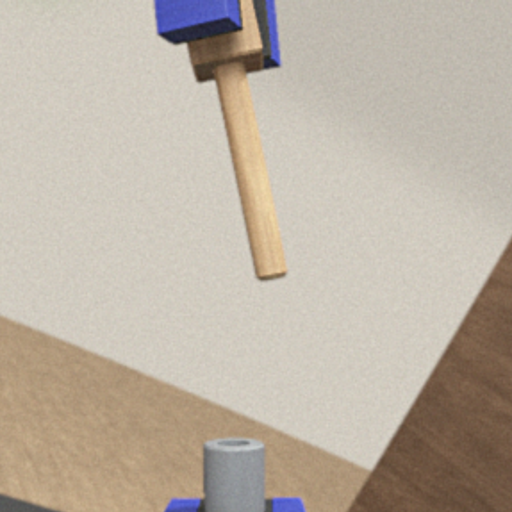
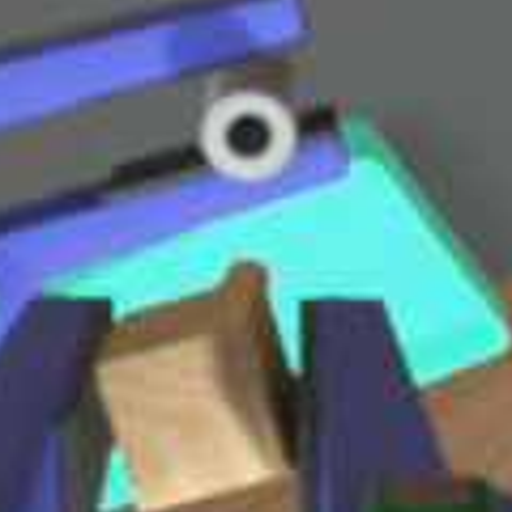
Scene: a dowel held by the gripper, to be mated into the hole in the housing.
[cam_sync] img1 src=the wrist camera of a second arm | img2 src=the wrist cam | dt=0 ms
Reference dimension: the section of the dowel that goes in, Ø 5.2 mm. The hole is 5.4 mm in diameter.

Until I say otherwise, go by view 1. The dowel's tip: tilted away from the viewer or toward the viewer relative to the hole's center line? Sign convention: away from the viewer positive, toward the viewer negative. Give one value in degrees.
-1
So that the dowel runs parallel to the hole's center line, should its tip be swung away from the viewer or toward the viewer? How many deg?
away, 1 degree
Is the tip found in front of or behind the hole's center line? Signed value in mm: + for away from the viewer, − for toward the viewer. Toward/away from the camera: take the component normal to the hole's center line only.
-1.5
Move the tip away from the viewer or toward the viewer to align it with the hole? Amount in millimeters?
away, 1.5 mm
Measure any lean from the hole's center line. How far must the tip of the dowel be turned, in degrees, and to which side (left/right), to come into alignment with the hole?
11 degrees, left
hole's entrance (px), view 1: x=233, y=443
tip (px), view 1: x=272, y=279
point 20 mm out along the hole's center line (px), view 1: x=232, y=324
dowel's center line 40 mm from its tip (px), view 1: x=225, y=52
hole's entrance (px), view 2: x=248, y=136
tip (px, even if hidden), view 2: x=247, y=280
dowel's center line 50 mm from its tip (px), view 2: x=199, y=395
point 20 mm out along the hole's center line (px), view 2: x=243, y=191
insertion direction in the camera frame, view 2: [0.00, -0.39, 0.92]
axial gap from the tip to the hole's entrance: 27.6 mm
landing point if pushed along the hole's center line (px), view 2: x=254, y=193
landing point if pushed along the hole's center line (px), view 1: x=272, y=444
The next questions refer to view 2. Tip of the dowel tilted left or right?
Right
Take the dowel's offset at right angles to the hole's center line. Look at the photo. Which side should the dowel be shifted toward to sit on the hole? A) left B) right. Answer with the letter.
A
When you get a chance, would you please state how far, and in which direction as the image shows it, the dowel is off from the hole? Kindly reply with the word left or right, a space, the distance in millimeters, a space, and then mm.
right 1.2 mm
